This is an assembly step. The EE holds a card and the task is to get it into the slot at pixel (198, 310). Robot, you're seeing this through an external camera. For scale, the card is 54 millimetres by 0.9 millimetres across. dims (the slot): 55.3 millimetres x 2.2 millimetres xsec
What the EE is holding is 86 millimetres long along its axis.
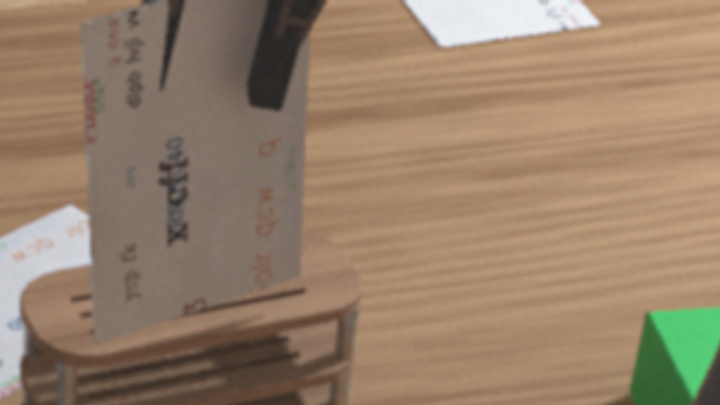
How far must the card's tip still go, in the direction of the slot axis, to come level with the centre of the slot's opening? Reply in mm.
5.7 mm
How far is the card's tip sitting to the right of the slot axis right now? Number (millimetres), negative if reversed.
-0.2
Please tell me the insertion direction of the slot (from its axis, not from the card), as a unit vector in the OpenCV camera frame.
[-0.04, 0.73, 0.69]
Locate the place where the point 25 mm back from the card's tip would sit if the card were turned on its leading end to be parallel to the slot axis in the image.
[203, 219]
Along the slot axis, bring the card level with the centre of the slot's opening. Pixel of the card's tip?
[197, 329]
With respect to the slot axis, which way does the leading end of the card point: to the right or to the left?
right
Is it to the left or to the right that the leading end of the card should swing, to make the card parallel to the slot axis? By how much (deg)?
left, 3°
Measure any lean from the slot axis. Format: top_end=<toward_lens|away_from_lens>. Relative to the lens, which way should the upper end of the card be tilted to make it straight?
top_end=away_from_lens
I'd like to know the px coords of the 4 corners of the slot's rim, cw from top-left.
[89, 329], [302, 288], [306, 293], [92, 334]
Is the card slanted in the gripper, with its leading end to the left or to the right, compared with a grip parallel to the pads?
right
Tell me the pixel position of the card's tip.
[198, 309]
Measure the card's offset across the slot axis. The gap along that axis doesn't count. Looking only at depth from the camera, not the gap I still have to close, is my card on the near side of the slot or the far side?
It's on the near side.
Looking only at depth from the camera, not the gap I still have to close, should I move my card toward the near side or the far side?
Toward the far side.
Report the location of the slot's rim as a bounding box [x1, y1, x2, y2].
[89, 288, 306, 334]
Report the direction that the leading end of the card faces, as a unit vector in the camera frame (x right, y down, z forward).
[0.01, 0.67, 0.74]
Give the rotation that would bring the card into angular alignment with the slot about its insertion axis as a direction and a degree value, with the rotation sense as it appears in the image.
clockwise 5 deg
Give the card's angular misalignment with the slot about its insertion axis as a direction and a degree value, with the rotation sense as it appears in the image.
anticlockwise 5 deg
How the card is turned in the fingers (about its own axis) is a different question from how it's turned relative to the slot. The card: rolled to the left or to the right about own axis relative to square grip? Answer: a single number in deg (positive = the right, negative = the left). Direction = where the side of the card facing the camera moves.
25
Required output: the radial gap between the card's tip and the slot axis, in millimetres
7.5 mm
